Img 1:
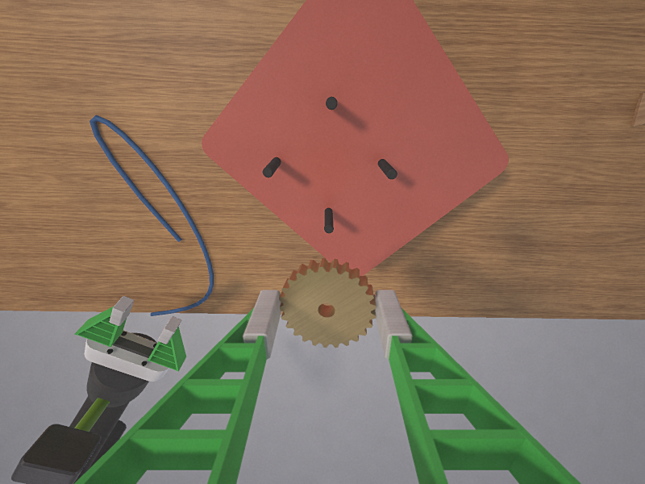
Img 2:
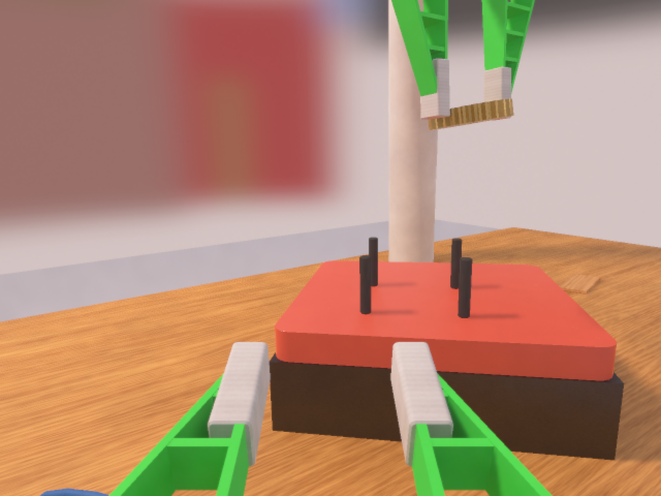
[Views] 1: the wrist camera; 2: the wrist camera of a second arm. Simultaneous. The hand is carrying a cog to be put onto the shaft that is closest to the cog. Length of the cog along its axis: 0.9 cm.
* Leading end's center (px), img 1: (328, 299)
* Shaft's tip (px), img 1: (328, 229)
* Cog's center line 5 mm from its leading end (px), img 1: (327, 305)
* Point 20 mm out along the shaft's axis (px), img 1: (329, 242)
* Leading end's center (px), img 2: (470, 123)
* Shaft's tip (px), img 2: (466, 258)
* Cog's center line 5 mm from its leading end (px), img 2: (469, 114)
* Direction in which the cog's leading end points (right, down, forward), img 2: [0.16, 0.97, 0.19]
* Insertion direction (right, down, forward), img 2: [0.02, 0.98, 0.21]
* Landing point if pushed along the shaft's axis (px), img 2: (464, 258)
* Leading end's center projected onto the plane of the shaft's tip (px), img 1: (327, 229)
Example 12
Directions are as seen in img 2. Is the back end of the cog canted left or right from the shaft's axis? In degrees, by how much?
Left, 8°
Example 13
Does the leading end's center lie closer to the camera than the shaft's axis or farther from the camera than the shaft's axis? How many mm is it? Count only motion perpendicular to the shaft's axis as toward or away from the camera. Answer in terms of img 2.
Closer, 0.7 mm
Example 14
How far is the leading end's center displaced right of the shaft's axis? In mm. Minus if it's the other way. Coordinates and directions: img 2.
-0.8
